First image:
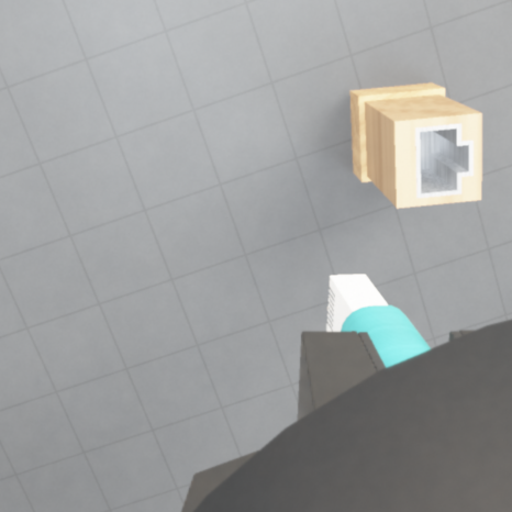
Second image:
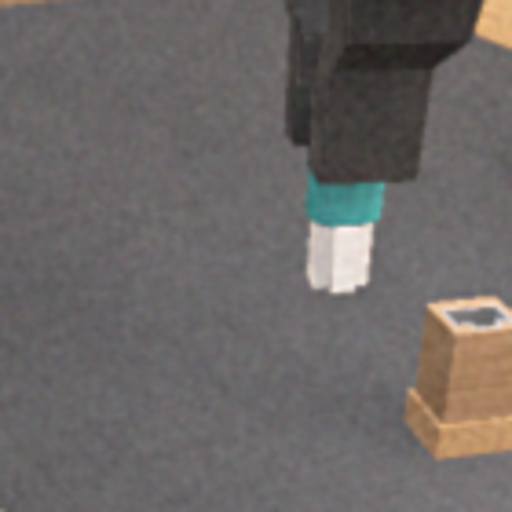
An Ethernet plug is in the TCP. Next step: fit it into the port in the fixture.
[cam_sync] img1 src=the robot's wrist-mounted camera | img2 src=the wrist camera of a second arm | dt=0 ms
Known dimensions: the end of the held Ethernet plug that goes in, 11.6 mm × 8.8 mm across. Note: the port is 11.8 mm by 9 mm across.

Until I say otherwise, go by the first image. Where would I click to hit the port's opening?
x=438, y=161

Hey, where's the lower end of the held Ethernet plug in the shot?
x=345, y=302

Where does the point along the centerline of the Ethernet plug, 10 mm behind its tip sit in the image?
x=362, y=330

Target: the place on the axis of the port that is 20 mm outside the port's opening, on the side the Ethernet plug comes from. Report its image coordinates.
x=485, y=194

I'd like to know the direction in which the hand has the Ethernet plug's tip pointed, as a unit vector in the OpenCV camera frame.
[-0.10, -0.26, 0.96]

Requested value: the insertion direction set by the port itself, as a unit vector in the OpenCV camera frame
[-0.04, -0.24, 0.97]

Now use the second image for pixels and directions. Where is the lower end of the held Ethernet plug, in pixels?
x=336, y=280

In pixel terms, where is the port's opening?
x=476, y=315

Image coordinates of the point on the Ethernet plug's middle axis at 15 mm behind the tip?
x=342, y=215

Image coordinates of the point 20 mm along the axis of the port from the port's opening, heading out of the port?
x=490, y=224

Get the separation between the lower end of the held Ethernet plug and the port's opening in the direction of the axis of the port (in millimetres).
2.3

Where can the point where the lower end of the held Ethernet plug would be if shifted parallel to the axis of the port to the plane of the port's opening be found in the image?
x=335, y=290

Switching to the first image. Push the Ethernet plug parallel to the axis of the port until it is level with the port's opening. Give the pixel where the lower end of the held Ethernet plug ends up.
x=342, y=297

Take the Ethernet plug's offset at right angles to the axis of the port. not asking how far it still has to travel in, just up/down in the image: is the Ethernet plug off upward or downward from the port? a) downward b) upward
a

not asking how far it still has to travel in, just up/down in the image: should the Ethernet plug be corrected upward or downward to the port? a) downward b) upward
b

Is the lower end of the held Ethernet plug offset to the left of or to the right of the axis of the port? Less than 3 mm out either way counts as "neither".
Left

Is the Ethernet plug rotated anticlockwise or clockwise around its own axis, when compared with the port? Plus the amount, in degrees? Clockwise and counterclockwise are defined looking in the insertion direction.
6° clockwise

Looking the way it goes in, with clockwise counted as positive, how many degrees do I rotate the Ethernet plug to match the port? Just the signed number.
-6

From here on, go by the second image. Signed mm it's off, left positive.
30.7 mm

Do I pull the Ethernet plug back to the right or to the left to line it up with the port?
right
